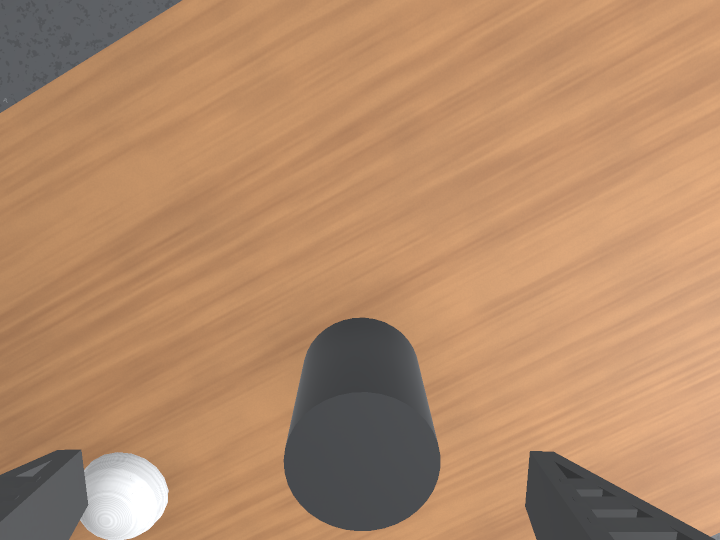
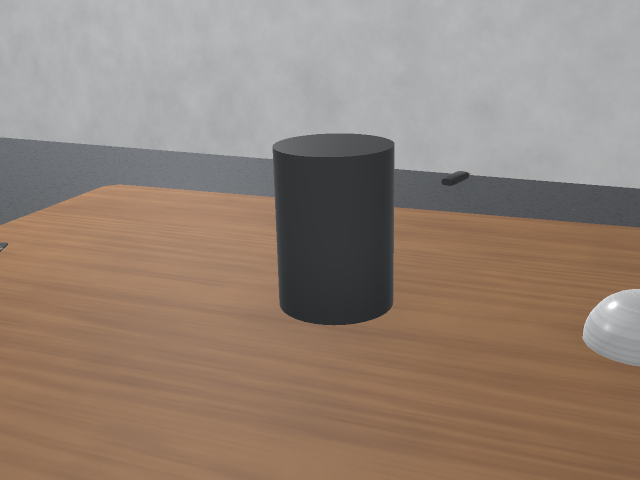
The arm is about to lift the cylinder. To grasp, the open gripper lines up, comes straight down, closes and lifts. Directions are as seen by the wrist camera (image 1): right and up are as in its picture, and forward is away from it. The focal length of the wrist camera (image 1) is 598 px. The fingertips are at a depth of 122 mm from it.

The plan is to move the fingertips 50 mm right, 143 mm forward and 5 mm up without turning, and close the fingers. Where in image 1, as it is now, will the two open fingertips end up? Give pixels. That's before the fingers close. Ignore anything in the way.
[346, 354] and [548, 355]

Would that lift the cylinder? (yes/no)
no
